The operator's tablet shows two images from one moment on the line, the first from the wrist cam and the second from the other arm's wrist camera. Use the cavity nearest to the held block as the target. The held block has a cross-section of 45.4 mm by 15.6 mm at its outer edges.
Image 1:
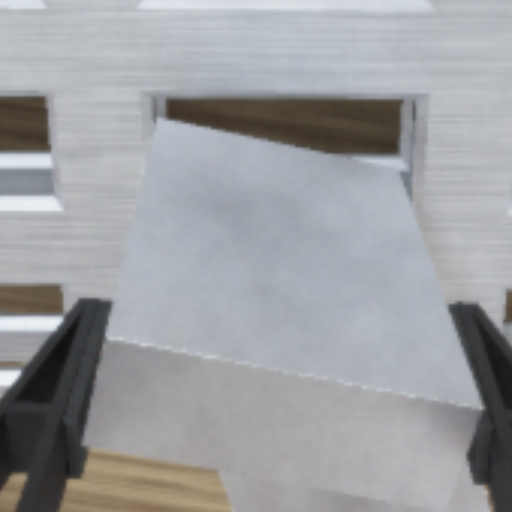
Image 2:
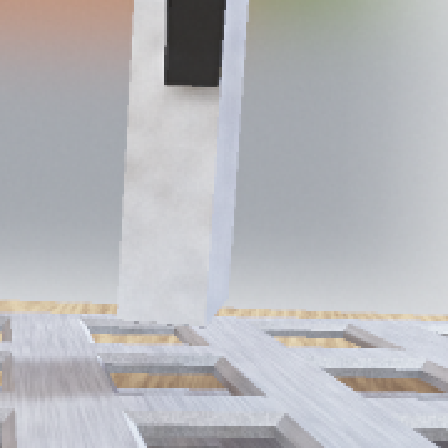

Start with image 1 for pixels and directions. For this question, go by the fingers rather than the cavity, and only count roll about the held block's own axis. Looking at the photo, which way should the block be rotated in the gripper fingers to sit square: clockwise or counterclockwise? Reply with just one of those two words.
counterclockwise
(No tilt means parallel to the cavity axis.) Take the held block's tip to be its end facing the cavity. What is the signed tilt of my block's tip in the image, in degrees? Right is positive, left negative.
-2°
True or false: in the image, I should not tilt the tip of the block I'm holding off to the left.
True
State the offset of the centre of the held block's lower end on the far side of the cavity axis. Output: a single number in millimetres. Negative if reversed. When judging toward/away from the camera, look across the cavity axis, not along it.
-0.5
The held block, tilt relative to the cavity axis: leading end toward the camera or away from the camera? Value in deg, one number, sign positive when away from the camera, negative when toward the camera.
1
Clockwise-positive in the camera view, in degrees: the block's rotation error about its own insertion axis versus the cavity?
13°
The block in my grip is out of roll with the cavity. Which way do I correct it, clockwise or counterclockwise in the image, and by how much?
Counterclockwise, by 13°.
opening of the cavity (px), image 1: [284, 154]
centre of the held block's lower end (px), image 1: [268, 180]
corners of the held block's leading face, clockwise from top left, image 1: [157, 117], [397, 168], [375, 240], [140, 192]
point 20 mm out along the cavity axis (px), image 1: [284, 205]
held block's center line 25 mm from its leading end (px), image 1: [272, 251]
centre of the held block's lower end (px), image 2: [176, 308]
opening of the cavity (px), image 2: [173, 372]
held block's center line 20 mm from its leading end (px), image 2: [183, 203]
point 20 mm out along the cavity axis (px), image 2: [176, 267]
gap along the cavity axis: 11.9 mm
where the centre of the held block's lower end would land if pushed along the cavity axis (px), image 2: [174, 370]
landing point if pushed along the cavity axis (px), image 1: [269, 151]
